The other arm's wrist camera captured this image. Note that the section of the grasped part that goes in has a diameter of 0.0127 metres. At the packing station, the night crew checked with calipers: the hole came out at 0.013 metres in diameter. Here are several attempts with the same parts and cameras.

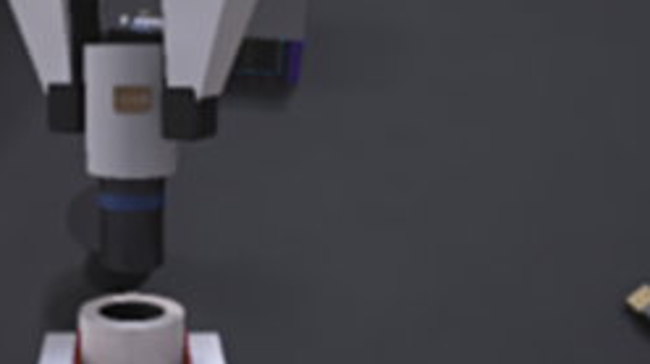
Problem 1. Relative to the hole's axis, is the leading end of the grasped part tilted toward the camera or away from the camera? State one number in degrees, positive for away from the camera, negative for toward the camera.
0.0
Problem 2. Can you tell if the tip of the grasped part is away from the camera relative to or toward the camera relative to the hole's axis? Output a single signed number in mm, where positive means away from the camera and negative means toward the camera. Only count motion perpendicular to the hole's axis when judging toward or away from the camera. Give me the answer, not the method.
0
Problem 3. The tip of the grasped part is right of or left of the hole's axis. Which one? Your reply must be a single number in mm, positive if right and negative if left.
0
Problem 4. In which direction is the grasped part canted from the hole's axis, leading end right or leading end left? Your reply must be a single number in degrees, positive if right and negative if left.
0.0
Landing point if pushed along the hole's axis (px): [131, 310]

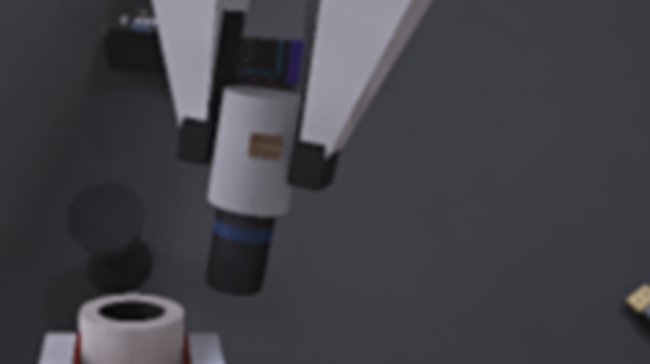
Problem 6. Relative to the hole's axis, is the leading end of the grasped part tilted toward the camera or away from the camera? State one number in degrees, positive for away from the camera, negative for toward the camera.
+3.8
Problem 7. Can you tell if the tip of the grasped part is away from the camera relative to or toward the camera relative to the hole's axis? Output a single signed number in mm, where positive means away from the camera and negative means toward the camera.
+16
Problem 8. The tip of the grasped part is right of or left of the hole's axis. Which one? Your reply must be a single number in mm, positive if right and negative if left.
+21
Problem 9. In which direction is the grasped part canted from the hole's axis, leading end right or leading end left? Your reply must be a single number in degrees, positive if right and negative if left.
-6.8
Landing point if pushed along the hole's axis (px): [233, 289]
